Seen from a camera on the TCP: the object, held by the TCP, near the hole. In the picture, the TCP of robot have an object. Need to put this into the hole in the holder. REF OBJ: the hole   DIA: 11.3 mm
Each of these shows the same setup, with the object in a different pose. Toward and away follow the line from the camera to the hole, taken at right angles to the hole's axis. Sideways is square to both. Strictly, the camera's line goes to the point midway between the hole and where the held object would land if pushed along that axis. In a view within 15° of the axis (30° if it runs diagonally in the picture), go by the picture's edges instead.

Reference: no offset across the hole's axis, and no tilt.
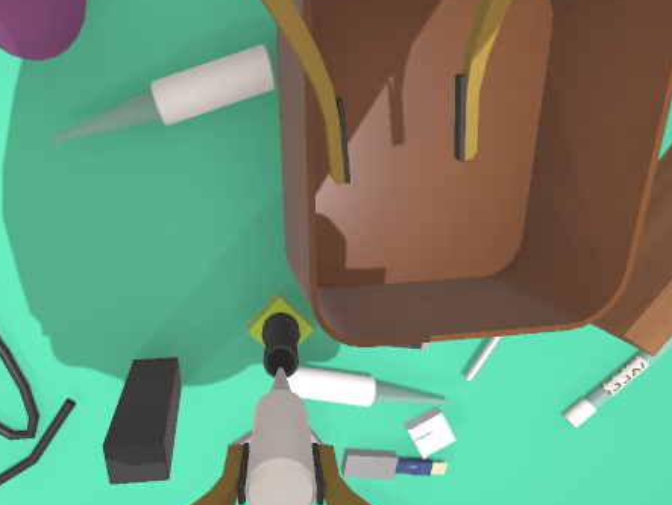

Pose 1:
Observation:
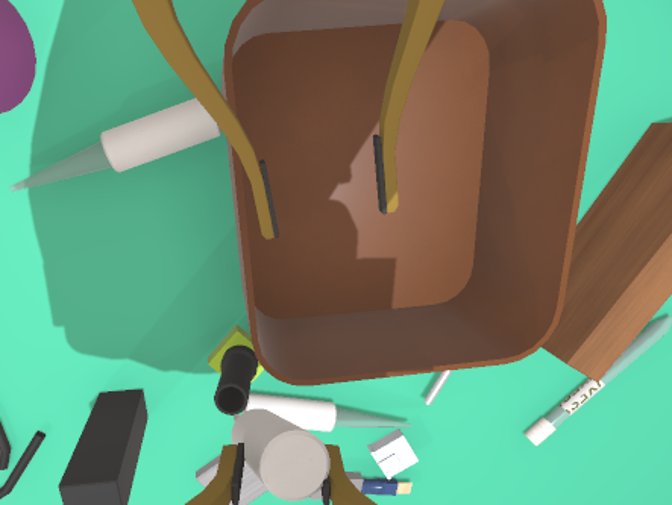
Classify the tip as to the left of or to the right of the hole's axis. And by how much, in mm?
3.4 mm right

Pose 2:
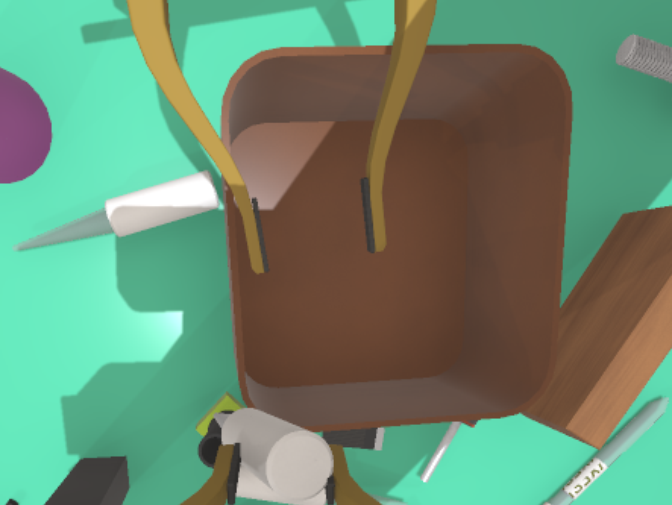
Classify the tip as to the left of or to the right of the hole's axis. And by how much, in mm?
0.8 mm right
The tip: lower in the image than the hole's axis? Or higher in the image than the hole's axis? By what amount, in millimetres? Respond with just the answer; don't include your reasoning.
14.5 mm higher

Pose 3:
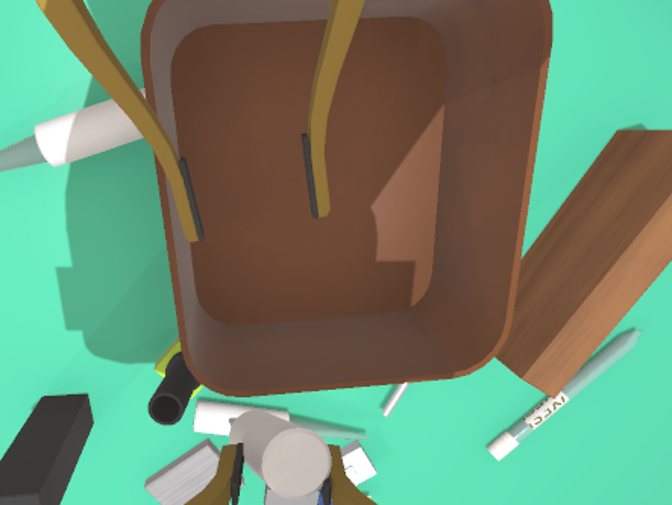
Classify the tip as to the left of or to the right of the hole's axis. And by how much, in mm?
25.1 mm right

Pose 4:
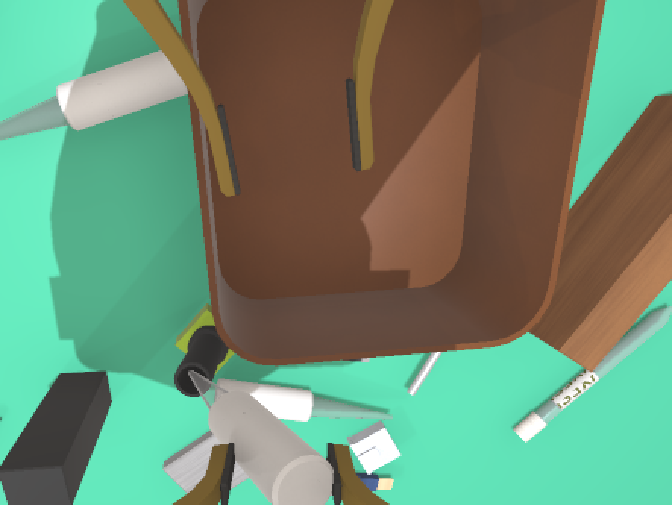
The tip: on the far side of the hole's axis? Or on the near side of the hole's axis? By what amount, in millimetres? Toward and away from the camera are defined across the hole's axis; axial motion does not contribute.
4.0 mm to the near side

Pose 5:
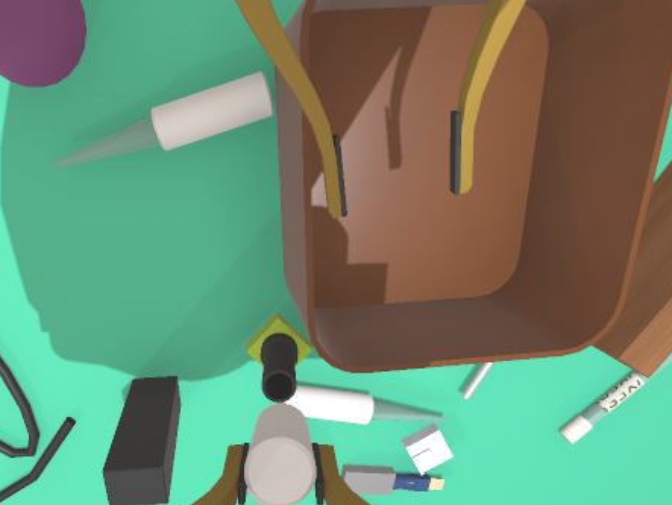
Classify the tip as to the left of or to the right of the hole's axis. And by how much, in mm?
1.4 mm right
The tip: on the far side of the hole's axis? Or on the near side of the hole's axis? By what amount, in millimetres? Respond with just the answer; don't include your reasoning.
3.9 mm to the far side
